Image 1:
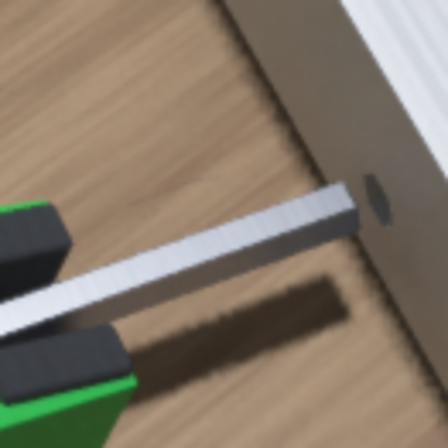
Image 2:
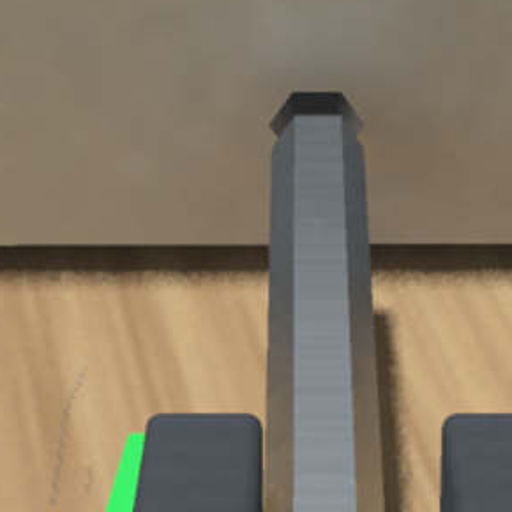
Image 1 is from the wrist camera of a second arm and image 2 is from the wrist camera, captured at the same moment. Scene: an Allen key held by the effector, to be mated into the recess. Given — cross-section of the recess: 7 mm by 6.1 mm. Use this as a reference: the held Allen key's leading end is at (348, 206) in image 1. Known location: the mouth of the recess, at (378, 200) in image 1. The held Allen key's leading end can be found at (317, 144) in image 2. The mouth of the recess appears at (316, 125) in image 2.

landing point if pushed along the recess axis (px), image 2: (316, 111)
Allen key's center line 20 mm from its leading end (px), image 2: (321, 350)
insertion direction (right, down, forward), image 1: [0.92, -0.33, 0.22]
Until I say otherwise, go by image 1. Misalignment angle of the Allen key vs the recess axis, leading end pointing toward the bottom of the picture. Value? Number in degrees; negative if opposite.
1
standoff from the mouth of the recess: 3.7 mm
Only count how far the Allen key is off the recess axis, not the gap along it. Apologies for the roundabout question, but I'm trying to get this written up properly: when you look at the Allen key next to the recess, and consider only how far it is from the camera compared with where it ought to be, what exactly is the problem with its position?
It's too close to the camera
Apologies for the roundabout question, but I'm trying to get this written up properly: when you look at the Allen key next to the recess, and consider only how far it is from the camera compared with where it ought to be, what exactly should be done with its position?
Move it farther from the camera
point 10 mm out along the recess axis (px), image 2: (318, 219)
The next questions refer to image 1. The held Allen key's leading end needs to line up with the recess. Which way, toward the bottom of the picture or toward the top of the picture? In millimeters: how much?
down, 0.5 mm
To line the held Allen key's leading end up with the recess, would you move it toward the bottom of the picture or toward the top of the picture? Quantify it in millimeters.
down, 0.5 mm
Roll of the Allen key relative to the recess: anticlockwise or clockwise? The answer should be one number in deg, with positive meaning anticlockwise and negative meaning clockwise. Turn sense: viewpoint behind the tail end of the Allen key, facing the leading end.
0
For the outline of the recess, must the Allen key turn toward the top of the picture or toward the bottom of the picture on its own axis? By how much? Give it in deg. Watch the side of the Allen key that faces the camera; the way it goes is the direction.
0°
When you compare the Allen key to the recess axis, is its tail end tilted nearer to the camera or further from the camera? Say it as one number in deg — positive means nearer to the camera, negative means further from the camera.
2
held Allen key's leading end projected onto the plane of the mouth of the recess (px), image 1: (379, 194)
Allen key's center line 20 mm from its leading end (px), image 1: (180, 267)
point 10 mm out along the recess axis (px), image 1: (295, 232)
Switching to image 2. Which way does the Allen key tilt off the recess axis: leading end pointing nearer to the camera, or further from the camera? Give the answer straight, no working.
further
